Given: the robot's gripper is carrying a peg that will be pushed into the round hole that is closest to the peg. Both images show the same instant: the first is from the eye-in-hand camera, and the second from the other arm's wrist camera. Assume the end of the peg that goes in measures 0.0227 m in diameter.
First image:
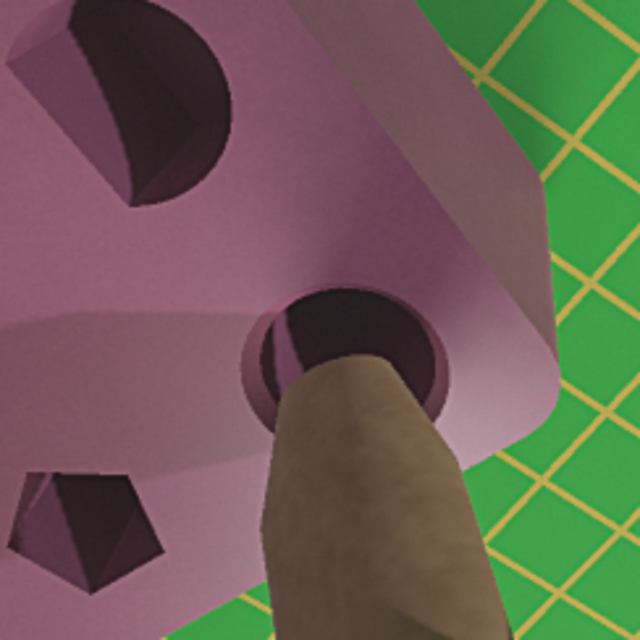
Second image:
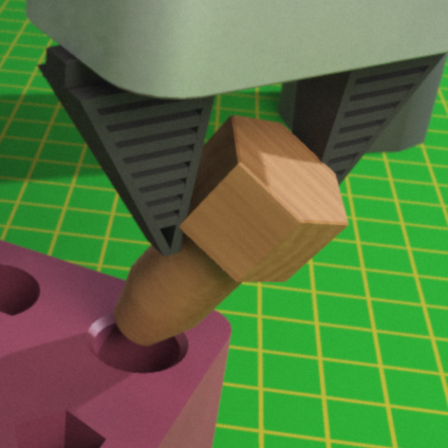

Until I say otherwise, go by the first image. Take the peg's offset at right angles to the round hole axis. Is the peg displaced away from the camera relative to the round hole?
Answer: No

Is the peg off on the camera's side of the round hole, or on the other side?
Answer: the camera's side

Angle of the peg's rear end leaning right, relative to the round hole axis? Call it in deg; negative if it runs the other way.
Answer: 26

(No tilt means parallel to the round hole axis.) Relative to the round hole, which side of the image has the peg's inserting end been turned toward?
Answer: Left

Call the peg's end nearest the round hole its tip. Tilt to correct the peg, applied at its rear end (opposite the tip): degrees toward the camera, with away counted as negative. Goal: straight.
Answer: 18°

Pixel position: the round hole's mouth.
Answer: [345, 375]

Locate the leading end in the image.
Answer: [338, 390]

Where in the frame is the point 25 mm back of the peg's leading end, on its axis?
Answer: [387, 609]

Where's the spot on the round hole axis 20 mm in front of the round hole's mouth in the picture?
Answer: [311, 497]

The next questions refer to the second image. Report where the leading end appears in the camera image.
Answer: [136, 323]

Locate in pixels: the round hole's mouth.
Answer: [137, 340]

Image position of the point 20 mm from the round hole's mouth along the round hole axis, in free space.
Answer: [143, 278]

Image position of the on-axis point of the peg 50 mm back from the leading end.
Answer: [256, 202]

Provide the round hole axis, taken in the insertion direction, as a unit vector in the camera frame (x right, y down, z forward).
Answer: [-0.05, 0.84, 0.54]

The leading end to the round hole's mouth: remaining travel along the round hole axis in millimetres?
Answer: 4.7 mm

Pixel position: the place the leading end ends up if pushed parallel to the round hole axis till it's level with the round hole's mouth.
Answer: [134, 337]

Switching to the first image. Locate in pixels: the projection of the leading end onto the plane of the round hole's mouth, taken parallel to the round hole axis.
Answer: [344, 365]

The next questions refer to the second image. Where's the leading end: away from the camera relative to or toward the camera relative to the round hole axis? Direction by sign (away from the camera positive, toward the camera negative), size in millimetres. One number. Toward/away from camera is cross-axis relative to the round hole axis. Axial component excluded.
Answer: 1.2

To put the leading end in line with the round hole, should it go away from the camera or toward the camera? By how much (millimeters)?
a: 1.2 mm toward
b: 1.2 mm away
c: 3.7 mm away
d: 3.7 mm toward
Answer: a

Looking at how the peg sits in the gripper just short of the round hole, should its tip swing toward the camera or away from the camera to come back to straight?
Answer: Its tip should swing 8° toward the camera.
